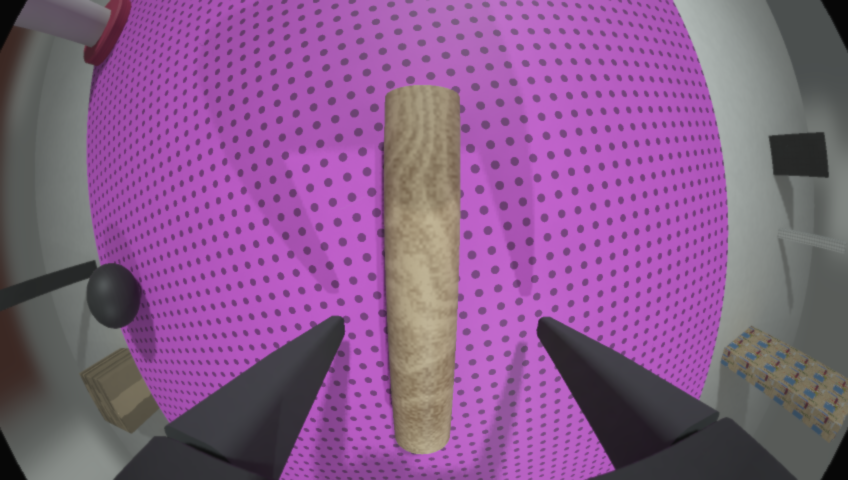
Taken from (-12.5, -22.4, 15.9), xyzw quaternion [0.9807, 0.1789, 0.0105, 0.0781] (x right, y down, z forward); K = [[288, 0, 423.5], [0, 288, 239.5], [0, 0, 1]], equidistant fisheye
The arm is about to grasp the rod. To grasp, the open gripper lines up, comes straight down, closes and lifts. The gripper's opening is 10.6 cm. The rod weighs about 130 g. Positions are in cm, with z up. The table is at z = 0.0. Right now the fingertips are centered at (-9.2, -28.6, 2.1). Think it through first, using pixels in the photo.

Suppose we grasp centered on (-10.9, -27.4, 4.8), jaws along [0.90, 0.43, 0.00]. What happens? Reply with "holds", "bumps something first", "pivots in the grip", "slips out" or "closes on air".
Open fingertips: (303, 325) and (541, 308)
Their height above the table: 4.8 cm
Way in: clear.
Between the pads: nothing. They close 1.1 cm short of it.
Answer: closes on air
